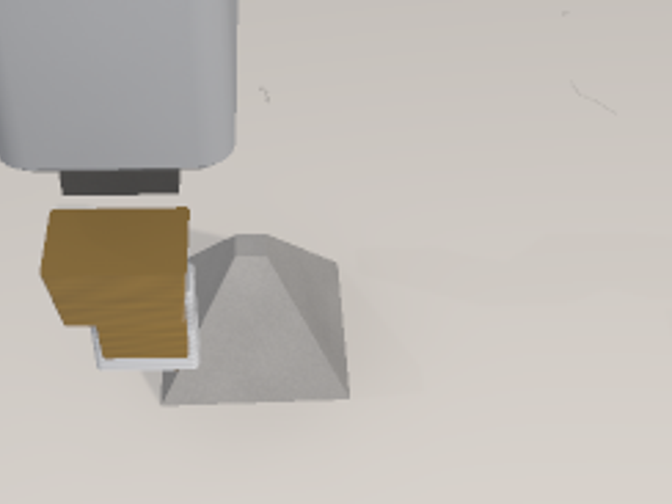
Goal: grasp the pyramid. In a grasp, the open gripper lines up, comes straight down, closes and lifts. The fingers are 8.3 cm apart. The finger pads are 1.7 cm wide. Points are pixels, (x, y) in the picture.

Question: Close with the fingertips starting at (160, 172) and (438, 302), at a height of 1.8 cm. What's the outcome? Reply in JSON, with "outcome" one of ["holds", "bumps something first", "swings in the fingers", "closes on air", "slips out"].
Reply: {"outcome": "slips out"}
